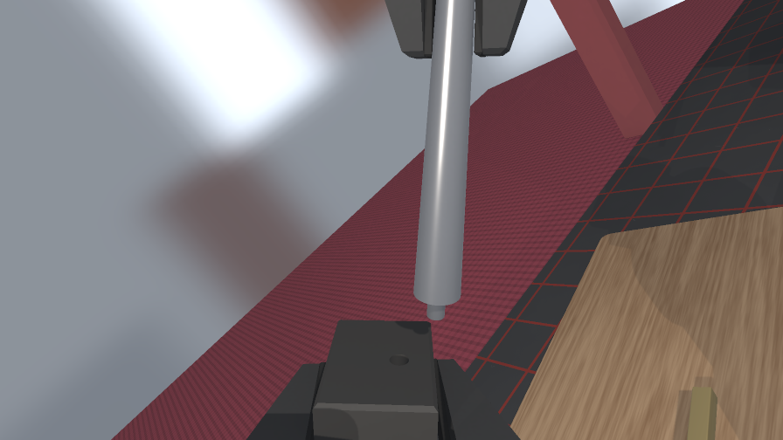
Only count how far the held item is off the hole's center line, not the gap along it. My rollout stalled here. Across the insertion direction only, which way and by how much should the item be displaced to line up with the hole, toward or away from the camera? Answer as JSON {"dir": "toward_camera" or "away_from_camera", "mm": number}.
{"dir": "toward_camera", "mm": 3}
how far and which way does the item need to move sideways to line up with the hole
7 mm left
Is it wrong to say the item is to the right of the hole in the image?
No
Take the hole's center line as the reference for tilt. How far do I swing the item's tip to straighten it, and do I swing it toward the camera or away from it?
3°, toward the camera
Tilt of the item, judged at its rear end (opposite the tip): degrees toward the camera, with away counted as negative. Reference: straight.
3°
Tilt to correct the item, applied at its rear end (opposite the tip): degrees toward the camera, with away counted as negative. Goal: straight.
-3°
